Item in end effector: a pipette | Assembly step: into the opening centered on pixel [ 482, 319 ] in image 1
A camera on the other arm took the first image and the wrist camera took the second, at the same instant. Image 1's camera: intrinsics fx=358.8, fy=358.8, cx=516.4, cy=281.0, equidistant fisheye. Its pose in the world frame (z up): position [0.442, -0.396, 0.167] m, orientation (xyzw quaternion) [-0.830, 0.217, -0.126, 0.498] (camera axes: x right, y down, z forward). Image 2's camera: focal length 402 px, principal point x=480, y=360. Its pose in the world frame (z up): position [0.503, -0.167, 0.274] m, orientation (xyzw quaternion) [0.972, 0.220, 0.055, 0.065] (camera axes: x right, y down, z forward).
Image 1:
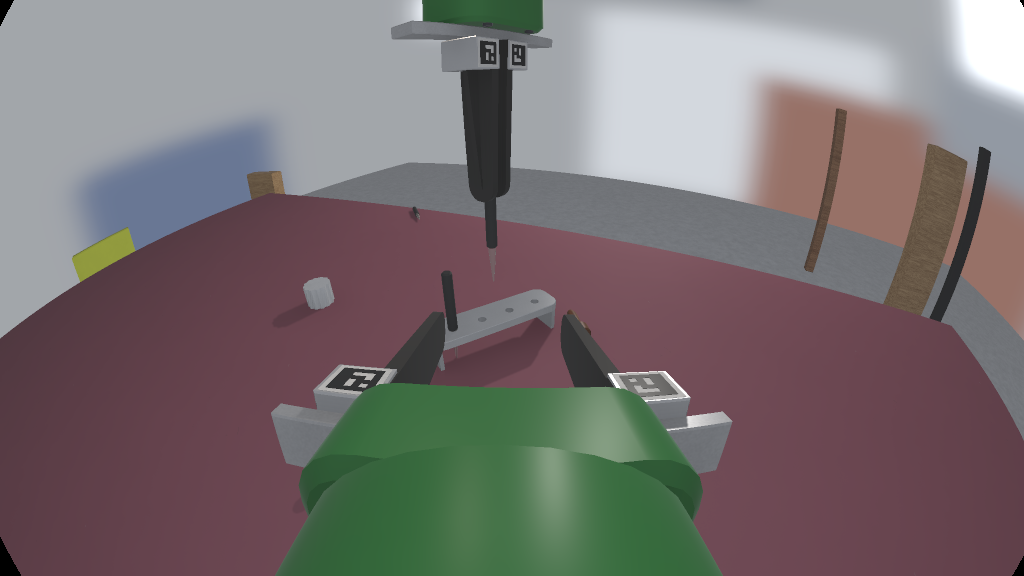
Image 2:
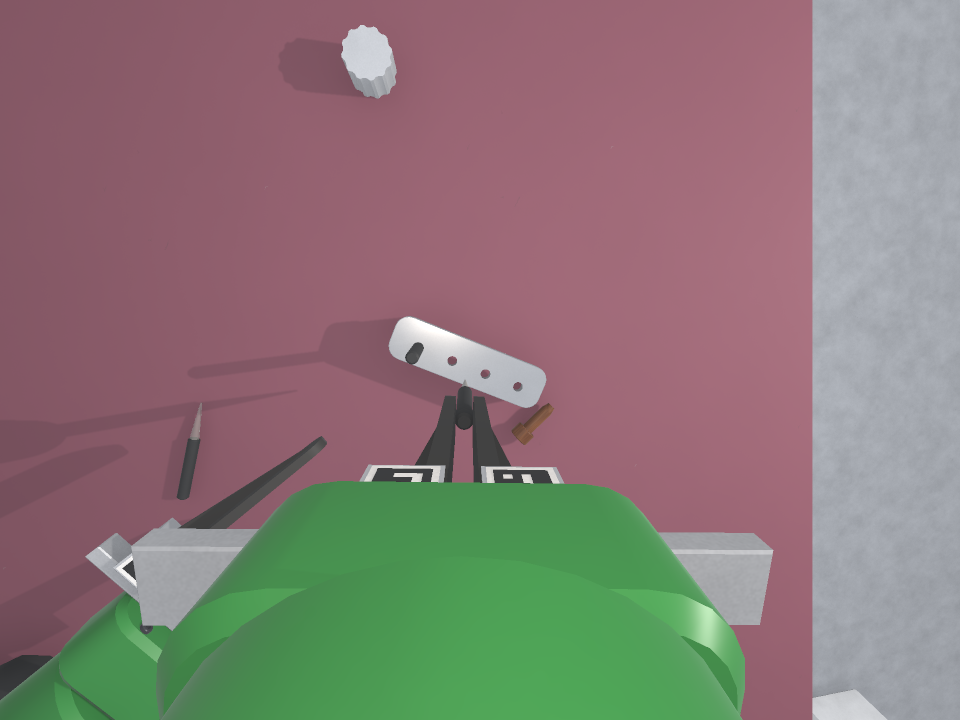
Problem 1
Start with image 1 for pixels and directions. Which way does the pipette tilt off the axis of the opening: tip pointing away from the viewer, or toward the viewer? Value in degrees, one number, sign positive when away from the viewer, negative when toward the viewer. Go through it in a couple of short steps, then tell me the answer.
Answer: If it were straight, the pipette would be seen about 62° from end-on
It's seen about 59° from end-on
Its rear end leans 62 - 59 = 3° toward the viewer, so its tip points away from the viewer
Answer: 3
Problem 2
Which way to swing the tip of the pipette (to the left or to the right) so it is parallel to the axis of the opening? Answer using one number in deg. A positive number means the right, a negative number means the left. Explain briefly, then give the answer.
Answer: Tip at x=493, y=281
50 mm back along its center line: x=490, y=210
If it were straight, that would be at x=490, y=208
The difference has a component of 0.4 px to the left
At about 1.65 px/mm, that's 0.4 / 1.65 = 0.2 mm
Its rear end leans asin(0.2 / 50) = 0° that way
Answer: 0
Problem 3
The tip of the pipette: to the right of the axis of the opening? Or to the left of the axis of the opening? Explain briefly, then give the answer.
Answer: Tip at x=493, y=281, opening at x=482, y=319
Gap along the axis ≈ 29.6 mm
Pushed straight in, it lands at x=495, y=317
Its miss has a component of 13.2 px to the right
Scale that way ≈ 1.41 px/mm
Offset = 13.2 / 1.41 = 9.4 mm
Answer: Right
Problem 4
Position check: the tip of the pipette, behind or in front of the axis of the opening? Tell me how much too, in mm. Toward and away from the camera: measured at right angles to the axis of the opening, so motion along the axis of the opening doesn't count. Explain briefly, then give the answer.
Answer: Tip at x=493, y=281, opening at x=482, y=319
Gap along the axis ≈ 29.6 mm
Pushed straight in, it lands at x=495, y=317
Its miss has a component of 0.8 px away from the viewer
Scale that way ≈ 0.79 px/mm
Offset = 0.8 / 0.79 = 1.0 mm
Answer: 1.0 mm behind
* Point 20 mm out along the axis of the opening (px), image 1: x=480, y=294
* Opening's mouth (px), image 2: x=452, y=361
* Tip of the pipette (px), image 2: x=465, y=380
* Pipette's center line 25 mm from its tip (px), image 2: x=464, y=392
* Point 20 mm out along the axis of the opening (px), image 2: x=452, y=366
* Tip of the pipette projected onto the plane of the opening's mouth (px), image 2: x=463, y=371
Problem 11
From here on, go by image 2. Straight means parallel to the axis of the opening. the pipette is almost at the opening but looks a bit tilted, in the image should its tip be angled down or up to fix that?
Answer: its tip should be angled down.
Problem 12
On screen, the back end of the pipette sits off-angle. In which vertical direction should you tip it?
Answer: Up
